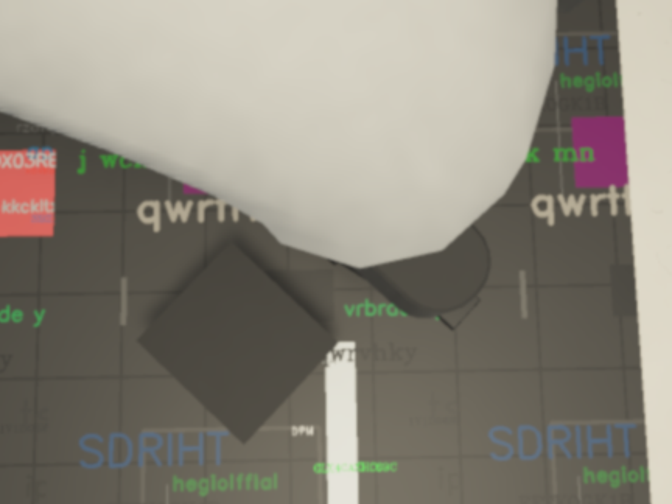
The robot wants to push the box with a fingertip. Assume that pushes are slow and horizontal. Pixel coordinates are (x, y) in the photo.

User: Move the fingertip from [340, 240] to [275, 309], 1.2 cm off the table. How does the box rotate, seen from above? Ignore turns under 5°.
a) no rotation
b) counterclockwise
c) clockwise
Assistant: a
